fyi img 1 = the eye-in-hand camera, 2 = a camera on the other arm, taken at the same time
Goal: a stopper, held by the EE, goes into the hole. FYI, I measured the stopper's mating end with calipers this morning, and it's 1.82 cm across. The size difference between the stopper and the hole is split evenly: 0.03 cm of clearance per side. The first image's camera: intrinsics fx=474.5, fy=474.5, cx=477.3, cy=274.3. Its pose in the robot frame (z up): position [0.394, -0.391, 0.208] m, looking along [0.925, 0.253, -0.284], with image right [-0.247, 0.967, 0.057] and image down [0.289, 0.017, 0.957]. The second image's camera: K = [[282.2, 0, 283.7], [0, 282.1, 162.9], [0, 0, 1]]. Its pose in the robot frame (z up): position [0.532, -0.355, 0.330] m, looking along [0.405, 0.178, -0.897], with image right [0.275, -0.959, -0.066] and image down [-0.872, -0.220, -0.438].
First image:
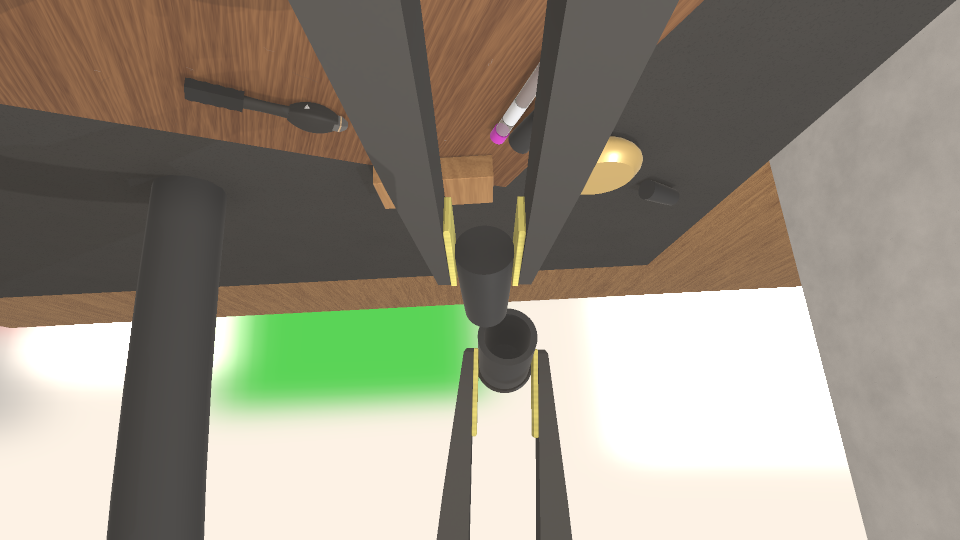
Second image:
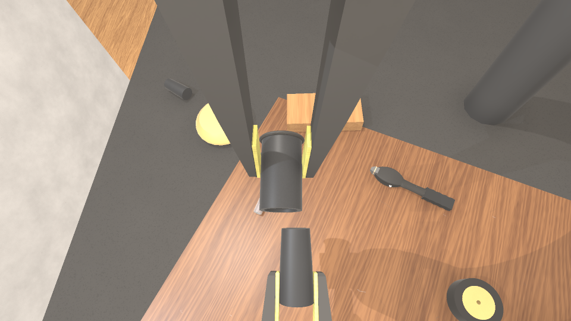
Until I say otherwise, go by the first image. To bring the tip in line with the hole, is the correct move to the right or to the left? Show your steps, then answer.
Tip at [486, 308], hole at [507, 336]
Gap along the axis ≈ 9.2 mm
Pushed straight in, it lands at [486, 317]
Its miss has a component of 22.5 px to the left
Scale that way ≈ 2.5 px/mm
Offset = 22.5 / 2.5 = 9.0 mm
So: Right
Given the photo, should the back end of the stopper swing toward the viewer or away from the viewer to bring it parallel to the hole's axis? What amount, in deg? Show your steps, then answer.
If it were straight, the stopper would be seen about 22° from end-on
It's seen about 29° from end-on
Its back end leans 29 - 22 = 7° away from the viewer, so its tip points toward the viewer
So: 7 degrees toward
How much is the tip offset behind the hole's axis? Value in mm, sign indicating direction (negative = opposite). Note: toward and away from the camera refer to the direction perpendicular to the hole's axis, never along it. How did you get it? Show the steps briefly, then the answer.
The first image: tip at [486, 308], hole at [507, 336]
The second image: tip at [295, 228], hole at [280, 210]
Let g be the gap along the axis, d the offset away from the first image's camera, and s the offset to the right in the first image
s ≈ -9.0 mm
In the first image it looks 9.4 mm out along the axis: 0.33 g + 0.94 d + 0.07 s = 9.4
In the second image it looks 10.1 mm out along the axis: 0.99 g + 0.12 d - 0.01 s = 10.1
Solving: g = 9.2 mm, d = 7.4 mm
So: 7.4
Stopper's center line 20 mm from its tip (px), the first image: [485, 281]
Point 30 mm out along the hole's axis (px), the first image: [511, 307]
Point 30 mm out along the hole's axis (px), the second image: [279, 267]
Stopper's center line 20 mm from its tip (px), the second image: [296, 264]
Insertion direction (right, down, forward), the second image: [0.01, -0.96, 0.28]
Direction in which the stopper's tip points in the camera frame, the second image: [0.00, -0.99, 0.17]
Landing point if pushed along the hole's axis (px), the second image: [295, 212]
